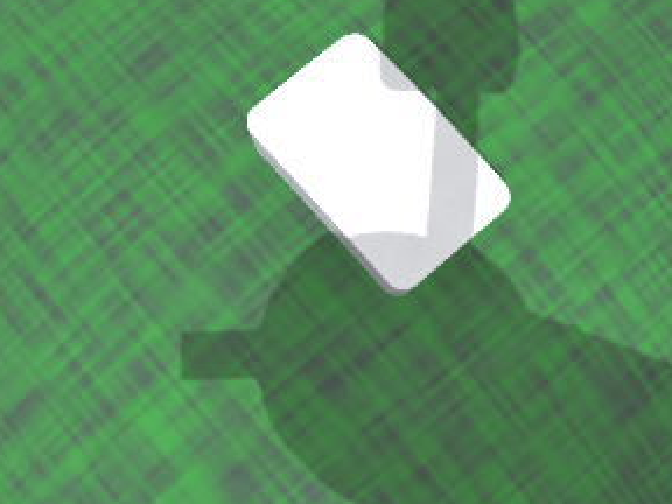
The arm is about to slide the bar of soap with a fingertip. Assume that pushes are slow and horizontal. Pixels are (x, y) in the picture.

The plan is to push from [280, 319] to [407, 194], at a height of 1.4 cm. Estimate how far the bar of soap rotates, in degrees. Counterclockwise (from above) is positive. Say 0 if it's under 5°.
32
